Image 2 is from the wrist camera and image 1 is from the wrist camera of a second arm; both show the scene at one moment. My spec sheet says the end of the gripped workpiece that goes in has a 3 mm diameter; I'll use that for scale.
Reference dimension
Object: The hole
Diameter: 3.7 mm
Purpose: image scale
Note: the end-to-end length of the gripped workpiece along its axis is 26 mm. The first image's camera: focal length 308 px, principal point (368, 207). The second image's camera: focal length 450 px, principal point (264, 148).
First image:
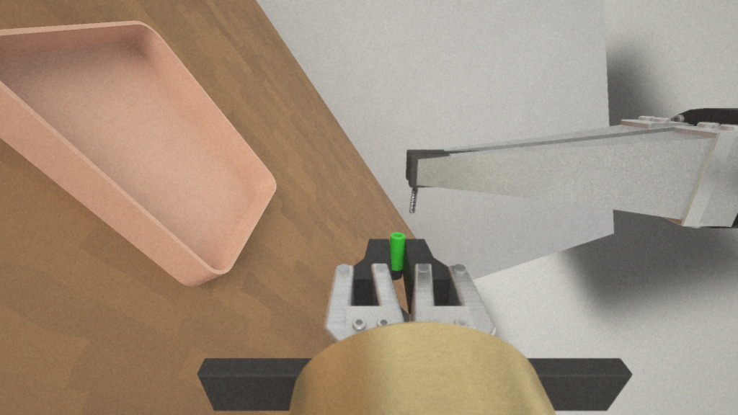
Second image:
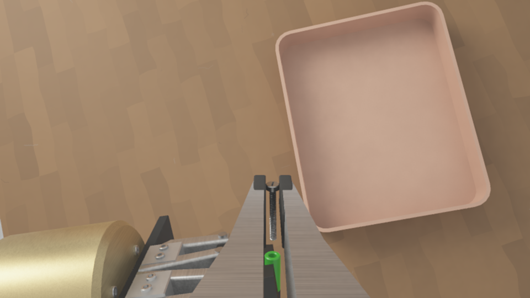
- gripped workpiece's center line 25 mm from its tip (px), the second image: (272, 186)
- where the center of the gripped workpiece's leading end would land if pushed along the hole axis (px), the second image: (273, 262)
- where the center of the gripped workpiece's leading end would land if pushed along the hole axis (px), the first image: (410, 235)

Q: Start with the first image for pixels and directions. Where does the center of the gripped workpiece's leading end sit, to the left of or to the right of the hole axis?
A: right
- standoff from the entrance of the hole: 1.17 cm

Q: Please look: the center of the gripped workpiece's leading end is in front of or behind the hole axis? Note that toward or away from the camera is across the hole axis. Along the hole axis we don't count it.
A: behind
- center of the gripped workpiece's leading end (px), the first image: (411, 212)
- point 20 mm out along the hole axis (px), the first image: (400, 195)
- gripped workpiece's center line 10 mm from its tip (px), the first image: (414, 192)
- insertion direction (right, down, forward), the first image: [-0.03, 0.93, 0.37]
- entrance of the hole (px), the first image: (397, 235)
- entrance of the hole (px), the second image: (272, 255)
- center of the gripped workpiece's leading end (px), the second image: (273, 238)

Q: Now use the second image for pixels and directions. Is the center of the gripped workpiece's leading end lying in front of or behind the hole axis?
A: in front
